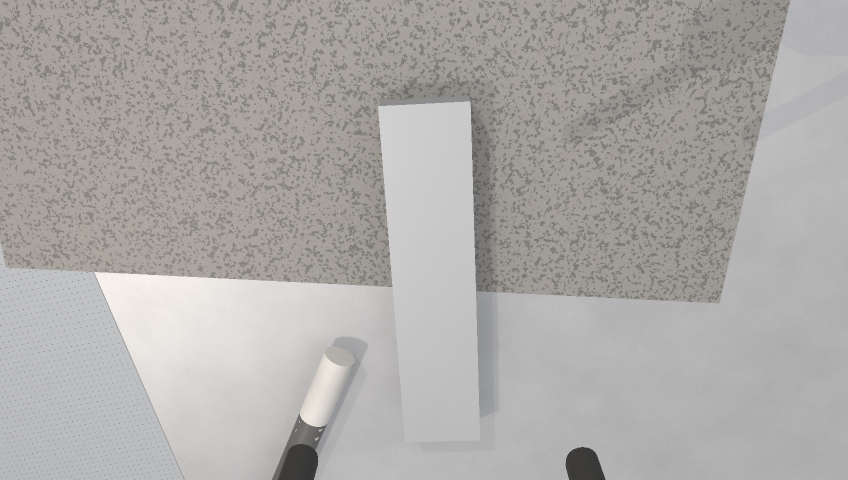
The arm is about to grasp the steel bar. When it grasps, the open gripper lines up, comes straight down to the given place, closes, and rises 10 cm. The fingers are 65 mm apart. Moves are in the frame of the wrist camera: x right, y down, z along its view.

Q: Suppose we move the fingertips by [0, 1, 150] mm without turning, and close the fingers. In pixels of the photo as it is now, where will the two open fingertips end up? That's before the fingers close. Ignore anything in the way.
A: [368, 354] and [496, 355]

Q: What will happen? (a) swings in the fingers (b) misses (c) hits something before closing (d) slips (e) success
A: a

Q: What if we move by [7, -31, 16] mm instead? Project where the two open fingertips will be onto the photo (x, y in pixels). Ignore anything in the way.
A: [351, 328] and [574, 329]

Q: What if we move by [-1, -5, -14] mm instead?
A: [306, 456] and [576, 460]
